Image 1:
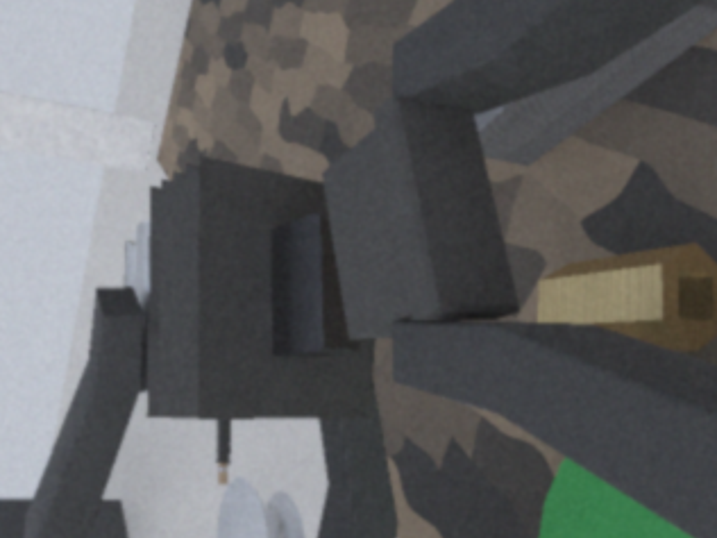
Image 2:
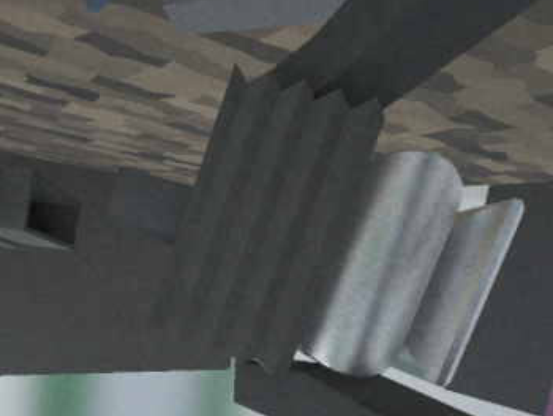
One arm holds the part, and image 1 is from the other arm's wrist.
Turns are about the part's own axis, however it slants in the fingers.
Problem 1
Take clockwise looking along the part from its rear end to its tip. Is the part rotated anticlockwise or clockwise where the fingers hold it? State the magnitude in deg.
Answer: 4° anticlockwise
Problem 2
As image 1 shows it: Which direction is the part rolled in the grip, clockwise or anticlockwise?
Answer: clockwise
